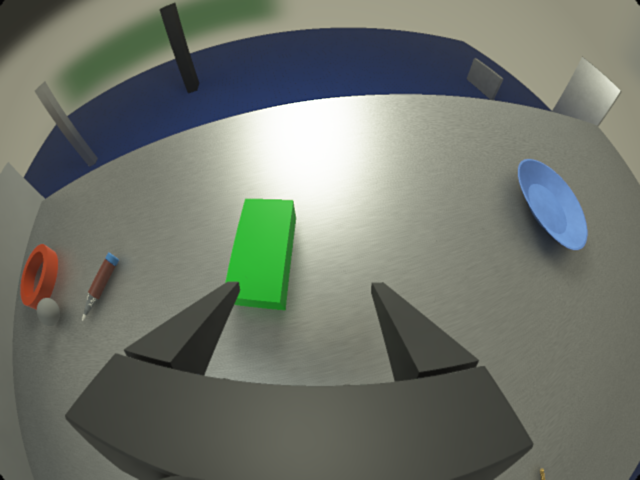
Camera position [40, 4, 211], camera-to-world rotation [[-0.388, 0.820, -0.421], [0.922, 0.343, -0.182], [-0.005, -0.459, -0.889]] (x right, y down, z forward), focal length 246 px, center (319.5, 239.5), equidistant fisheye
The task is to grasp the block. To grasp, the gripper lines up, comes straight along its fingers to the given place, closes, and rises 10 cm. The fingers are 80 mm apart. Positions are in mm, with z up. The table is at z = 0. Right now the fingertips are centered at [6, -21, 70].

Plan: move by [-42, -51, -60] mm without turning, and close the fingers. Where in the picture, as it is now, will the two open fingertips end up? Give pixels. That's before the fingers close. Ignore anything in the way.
[235, 244] and [320, 244]

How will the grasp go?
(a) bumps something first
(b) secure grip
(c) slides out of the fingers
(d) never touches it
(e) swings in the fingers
b

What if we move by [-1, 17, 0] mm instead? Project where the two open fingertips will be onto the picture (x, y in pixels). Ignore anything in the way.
[263, 296] and [397, 295]

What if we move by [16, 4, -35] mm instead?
[249, 320] and [360, 322]
